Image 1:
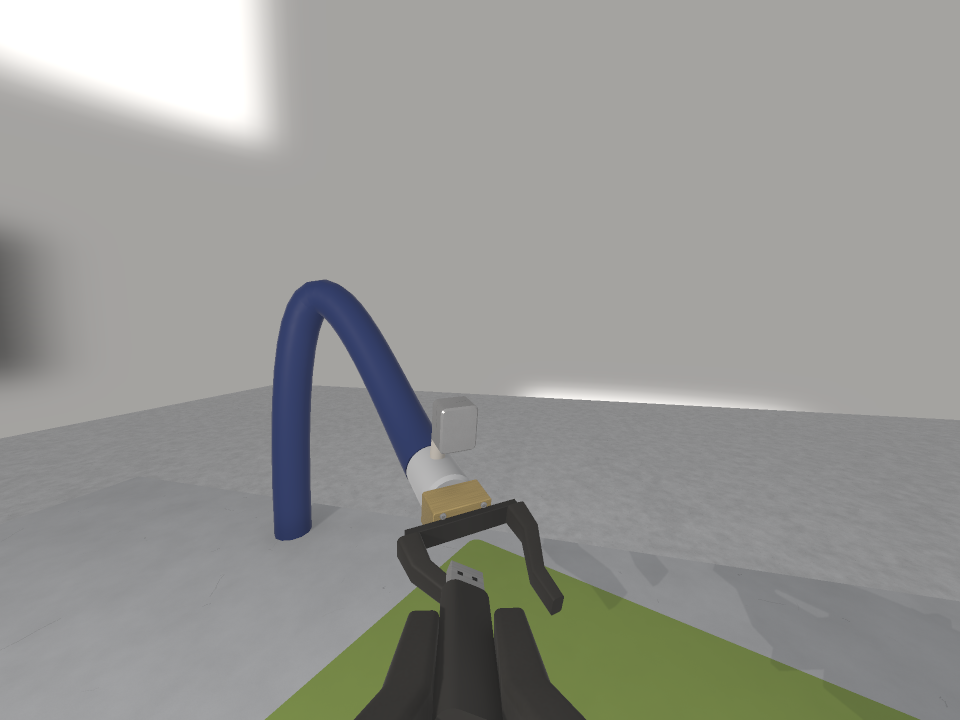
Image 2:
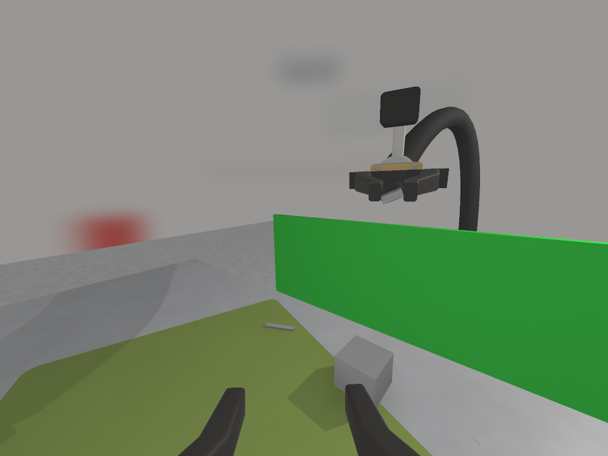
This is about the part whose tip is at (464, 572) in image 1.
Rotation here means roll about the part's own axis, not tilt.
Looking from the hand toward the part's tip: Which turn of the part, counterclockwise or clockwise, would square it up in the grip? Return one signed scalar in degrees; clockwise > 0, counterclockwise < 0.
-24
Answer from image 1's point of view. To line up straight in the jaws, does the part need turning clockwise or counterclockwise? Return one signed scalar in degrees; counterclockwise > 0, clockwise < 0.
24
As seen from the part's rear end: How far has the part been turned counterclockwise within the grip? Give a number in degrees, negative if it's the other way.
-24
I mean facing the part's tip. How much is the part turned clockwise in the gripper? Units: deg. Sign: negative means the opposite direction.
-24
